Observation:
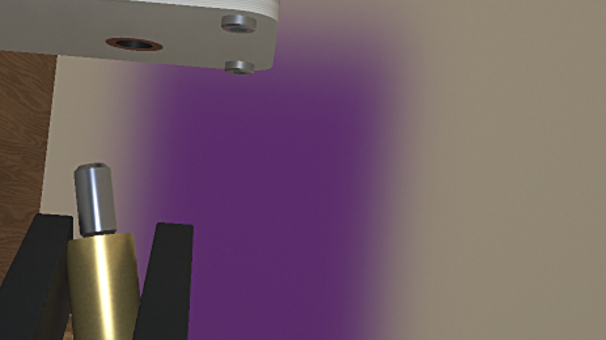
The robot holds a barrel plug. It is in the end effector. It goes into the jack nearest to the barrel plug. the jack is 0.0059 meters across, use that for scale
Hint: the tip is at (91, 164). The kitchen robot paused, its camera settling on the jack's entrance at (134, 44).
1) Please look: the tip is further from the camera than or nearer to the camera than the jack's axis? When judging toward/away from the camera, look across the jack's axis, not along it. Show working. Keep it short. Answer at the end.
Tip at (91, 164), jack at (134, 44)
Gap along the axis ≈ 20.3 mm
Pushed straight in, it lands at (106, 34)
Its miss has a component of 7.0 px nearer to the camera
Scale that way ≈ 1.32 px/mm
Offset = 7.0 / 1.32 = 5.3 mm
Final answer: Nearer

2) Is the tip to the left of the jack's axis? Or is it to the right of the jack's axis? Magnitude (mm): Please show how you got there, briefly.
Tip at (91, 164), jack at (134, 44)
Gap along the axis ≈ 20.3 mm
Pushed straight in, it lands at (106, 34)
Its miss has a component of 28.7 px to the left
Scale that way ≈ 6.49 px/mm
Offset = 28.7 / 6.49 = 4.4 mm
Final answer: Left, 4.4 mm

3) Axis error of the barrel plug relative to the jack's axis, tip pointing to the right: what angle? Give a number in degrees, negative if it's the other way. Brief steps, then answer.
Tip at (91, 164)
20 mm back along its center line: (105, 298)
If it were straight, that would be at (76, 299)
The difference has a component of 28.7 px to the right
At about 6.92 px/mm, that's 28.7 / 6.92 = 4.1 mm
Its rear end leans asin(4.1 / 20) = 12° that way, so its tip points to the left
Final answer: -12

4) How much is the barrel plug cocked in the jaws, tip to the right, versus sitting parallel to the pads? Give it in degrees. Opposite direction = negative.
-12

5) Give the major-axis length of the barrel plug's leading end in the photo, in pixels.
26 px

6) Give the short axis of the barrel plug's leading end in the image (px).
3 px

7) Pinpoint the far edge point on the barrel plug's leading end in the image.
(91, 166)

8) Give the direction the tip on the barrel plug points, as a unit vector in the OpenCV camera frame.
[-0.14, -0.97, 0.18]

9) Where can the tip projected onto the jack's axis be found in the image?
(120, 170)
